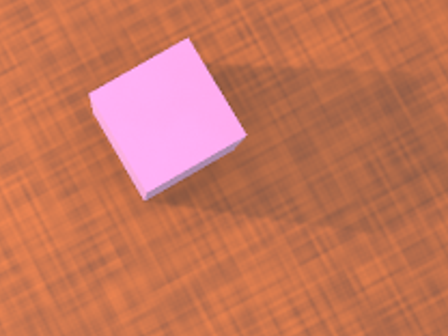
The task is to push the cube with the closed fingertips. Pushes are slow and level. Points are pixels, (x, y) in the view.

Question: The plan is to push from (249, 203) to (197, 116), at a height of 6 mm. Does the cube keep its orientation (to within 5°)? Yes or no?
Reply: No
